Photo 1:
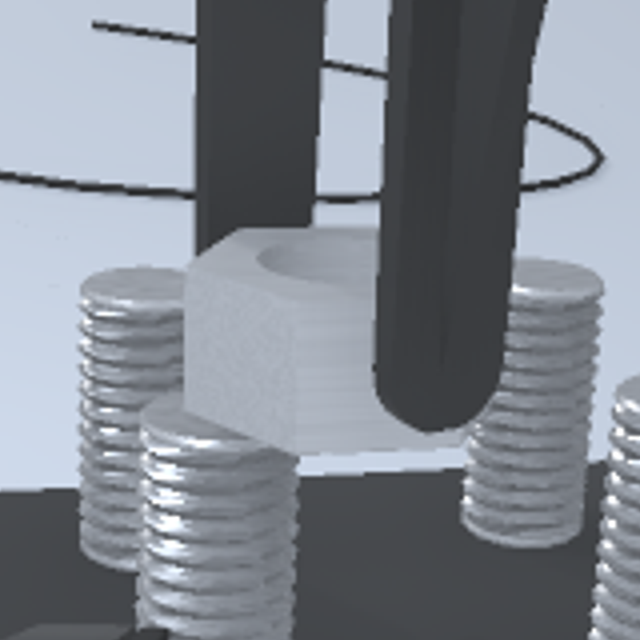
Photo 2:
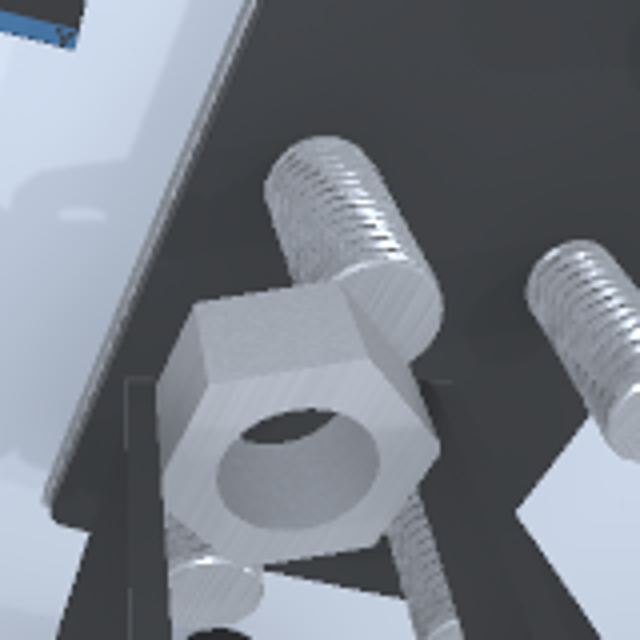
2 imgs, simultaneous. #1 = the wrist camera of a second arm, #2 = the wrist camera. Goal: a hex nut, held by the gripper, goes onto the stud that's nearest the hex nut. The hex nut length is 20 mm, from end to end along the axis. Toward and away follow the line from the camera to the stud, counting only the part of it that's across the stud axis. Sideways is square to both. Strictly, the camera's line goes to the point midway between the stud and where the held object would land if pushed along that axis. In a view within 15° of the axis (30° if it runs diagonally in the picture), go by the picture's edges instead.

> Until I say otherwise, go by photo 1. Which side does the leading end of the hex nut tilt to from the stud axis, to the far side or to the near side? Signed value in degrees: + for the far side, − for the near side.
-1
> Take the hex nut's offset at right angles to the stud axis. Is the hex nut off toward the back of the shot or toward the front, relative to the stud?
Toward the front
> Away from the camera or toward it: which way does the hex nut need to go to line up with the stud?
away
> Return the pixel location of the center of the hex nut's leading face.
[342, 404]
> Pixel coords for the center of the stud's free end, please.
[219, 414]
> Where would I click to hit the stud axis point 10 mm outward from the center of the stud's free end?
[221, 347]
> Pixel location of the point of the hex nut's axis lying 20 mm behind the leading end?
[348, 263]
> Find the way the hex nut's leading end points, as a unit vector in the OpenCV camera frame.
[-0.05, 0.94, 0.34]
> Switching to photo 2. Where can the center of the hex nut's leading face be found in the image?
[277, 387]
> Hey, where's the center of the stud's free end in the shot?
[377, 321]
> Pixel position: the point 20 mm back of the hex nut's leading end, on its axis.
[298, 471]
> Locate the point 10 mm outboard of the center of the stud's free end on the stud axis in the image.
[391, 357]
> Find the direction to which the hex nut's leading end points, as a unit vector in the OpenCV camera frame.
[-0.01, -0.64, 0.77]
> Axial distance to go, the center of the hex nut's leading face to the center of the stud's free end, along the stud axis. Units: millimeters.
5.2 mm
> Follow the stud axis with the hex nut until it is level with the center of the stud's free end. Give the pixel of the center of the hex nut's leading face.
[273, 368]
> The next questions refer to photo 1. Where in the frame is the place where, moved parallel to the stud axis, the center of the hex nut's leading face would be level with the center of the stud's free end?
[340, 440]
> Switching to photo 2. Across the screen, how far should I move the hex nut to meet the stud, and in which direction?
19.0 mm to the right
